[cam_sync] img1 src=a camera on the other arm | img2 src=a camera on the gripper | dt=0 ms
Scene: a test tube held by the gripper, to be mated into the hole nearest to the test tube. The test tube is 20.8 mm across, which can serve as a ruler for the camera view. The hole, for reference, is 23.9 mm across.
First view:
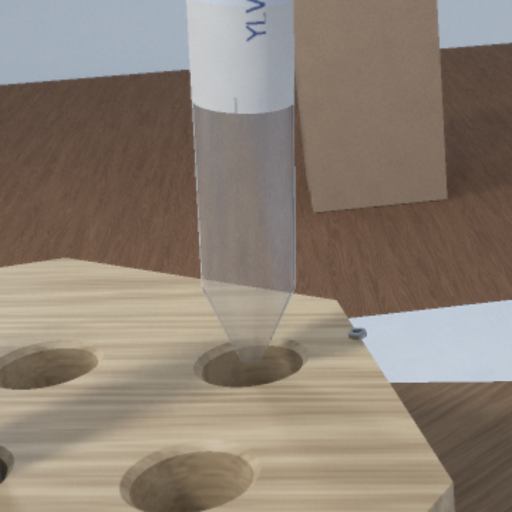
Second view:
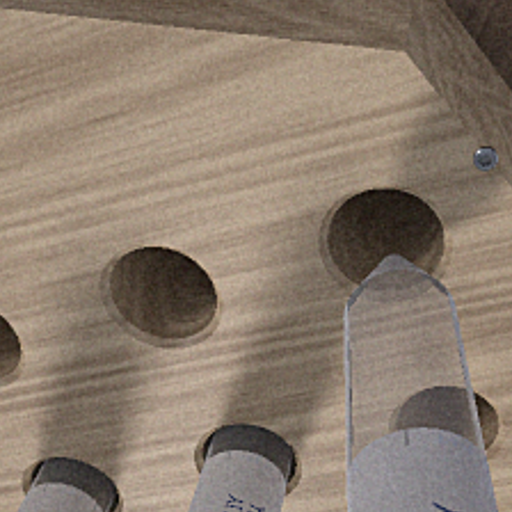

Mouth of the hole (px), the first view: (251, 360)
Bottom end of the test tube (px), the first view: (251, 358)
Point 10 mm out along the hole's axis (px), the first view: (246, 322)
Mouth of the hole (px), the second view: (385, 246)
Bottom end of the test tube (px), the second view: (394, 265)
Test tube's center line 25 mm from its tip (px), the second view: (402, 338)
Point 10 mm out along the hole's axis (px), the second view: (381, 272)
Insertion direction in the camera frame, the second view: [0.11, -0.60, 0.79]
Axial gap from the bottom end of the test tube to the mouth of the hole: 2 mm
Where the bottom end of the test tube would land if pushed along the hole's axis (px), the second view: (394, 259)
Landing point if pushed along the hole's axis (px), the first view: (252, 367)
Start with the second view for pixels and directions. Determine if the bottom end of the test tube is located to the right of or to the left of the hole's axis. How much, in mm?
2 mm right
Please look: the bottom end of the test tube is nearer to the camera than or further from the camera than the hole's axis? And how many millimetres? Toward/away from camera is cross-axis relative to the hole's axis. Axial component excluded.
3 mm further
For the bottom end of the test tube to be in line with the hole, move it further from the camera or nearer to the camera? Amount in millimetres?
3 mm nearer
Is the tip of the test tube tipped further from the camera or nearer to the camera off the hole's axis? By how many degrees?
1 degree further
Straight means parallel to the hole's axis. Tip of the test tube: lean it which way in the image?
Right
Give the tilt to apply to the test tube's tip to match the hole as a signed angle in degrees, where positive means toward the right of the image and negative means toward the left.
+7°
